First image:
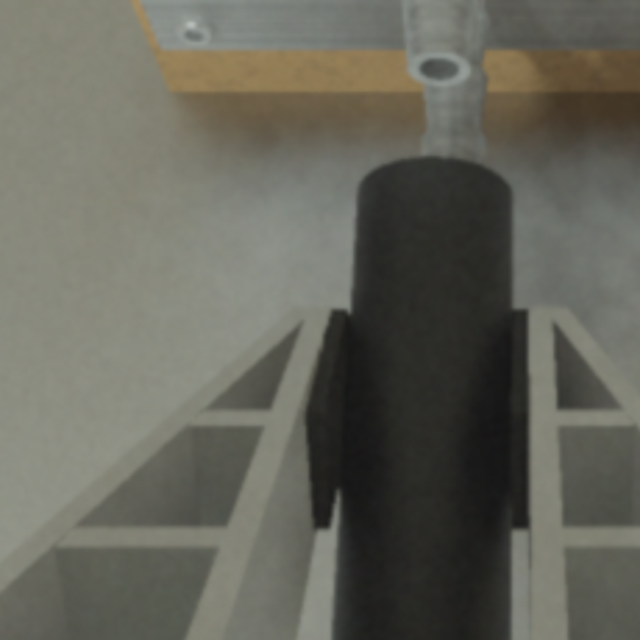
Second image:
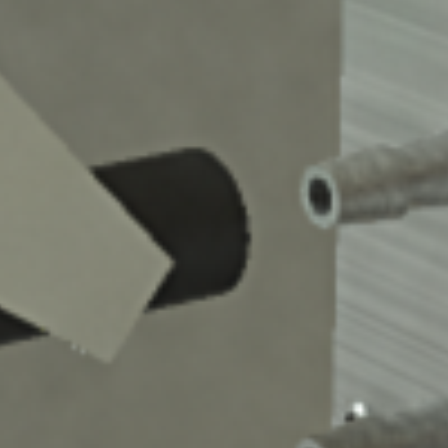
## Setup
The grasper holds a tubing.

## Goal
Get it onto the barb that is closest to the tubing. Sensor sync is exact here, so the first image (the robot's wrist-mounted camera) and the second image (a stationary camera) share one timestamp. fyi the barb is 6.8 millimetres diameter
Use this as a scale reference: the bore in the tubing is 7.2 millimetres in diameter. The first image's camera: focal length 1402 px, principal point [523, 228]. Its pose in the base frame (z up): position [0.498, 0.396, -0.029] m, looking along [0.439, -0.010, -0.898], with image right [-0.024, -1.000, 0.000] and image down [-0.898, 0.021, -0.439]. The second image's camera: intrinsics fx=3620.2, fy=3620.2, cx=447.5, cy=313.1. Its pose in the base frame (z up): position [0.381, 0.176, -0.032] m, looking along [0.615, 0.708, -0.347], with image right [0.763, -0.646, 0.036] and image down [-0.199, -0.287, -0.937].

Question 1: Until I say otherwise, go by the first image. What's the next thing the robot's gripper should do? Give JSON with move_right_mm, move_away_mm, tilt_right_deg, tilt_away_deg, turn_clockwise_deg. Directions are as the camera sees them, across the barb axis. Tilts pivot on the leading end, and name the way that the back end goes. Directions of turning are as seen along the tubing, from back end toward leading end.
{"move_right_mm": 0.0, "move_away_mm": 0.0, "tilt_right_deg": 0, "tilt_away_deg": 0, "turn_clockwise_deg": 0}
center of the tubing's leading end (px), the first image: [435, 192]
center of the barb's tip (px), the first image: [439, 69]
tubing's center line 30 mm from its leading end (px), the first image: [423, 571]
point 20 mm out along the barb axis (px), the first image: [432, 289]
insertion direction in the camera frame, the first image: [0.00, -0.90, 0.44]
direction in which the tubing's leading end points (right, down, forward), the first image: [0.00, -0.90, 0.44]
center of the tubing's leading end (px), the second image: [207, 220]
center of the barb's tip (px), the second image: [319, 196]
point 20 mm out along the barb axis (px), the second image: [121, 239]
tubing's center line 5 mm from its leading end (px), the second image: [157, 231]
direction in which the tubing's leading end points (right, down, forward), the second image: [0.78, -0.19, 0.60]
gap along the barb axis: 0.0115 m
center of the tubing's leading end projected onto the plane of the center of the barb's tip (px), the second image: [319, 196]
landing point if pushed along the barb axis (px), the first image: [439, 69]
